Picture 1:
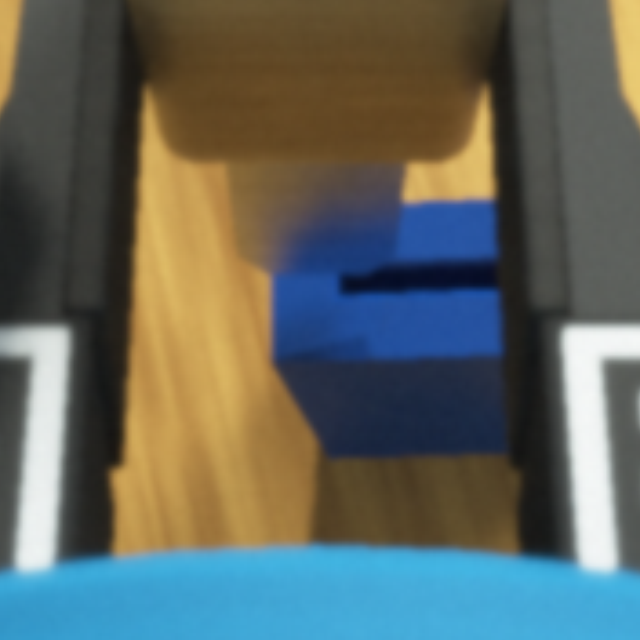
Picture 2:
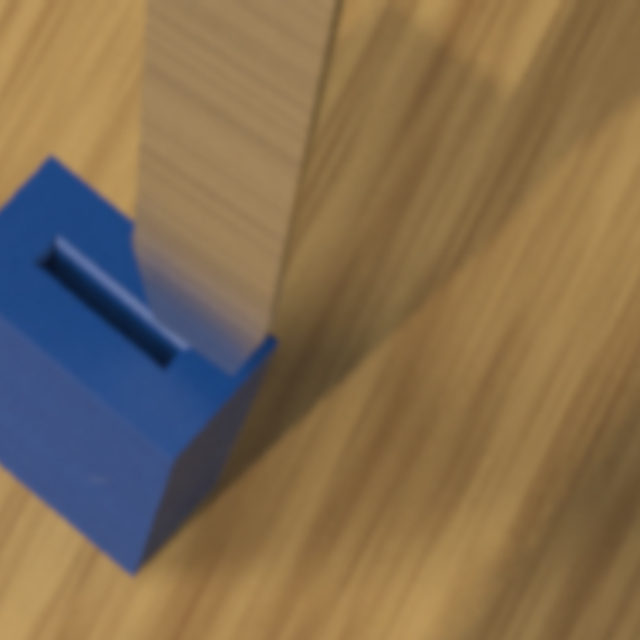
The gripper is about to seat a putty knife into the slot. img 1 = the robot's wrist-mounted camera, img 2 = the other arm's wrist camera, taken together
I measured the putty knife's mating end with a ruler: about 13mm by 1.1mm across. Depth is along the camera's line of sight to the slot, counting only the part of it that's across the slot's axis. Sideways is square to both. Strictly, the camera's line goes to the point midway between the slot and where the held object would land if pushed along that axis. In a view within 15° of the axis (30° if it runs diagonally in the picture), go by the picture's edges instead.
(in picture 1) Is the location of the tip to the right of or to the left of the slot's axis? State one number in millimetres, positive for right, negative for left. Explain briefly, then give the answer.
Tip at (316, 271), slot at (419, 278)
Gap along the axis ≈ 3.6 mm
Pushed straight in, it lands at (322, 284)
Its miss has a component of 92.3 px left
Scale that way ≈ 11.62 px/mm
Offset = 92.3 / 11.62 = 7.9 mm
Final answer: -7.9
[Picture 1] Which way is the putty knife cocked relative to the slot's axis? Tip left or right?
left
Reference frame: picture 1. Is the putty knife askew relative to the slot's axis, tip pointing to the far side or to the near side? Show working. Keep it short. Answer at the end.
If it were straight, the putty knife would be seen about 20° from end-on
It's seen about 13° from end-on
Its rear end leans 20 - 13 = 7° to the near side, so its tip points to the far side
Final answer: far side
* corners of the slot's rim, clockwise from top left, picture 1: (337, 268), (502, 261), (503, 288), (337, 294)
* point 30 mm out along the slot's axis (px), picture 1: (376, 155)
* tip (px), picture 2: (194, 345)
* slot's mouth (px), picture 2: (111, 304)
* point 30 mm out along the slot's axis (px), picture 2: (150, 83)
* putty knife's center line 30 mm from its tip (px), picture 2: (232, 61)
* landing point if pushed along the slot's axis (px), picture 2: (188, 364)
